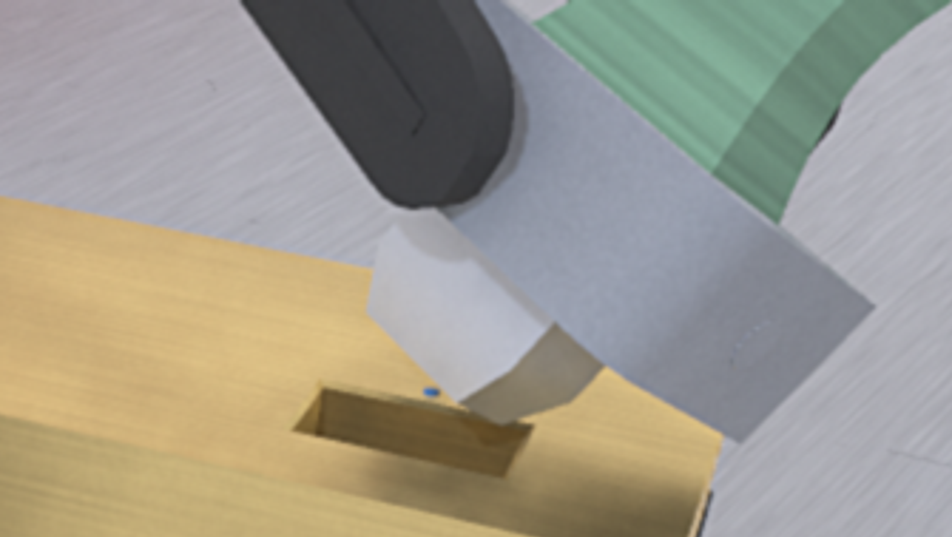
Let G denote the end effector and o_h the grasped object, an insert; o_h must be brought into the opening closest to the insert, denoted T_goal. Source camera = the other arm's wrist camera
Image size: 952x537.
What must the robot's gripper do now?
Swing the insert's back end 30 degrees left and 11 degrees closer to the camera, pivoting on its tip. Twist it 31 degrees counterclockwise, as seen from its back end. Shift the insert 1 mm left and 2 mm closer to the camera. Then slide it straight in.
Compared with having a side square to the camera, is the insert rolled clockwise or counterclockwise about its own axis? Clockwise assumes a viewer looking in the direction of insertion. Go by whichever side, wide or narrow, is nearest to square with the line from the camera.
clockwise
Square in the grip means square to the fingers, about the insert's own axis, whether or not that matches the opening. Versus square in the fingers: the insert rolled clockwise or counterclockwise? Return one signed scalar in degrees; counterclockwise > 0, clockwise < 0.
6
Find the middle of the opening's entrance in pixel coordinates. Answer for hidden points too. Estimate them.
[410, 427]
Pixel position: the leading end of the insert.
[433, 368]
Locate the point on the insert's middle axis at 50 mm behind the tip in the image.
[746, 22]
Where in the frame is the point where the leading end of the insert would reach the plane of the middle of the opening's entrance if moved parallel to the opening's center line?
[422, 422]
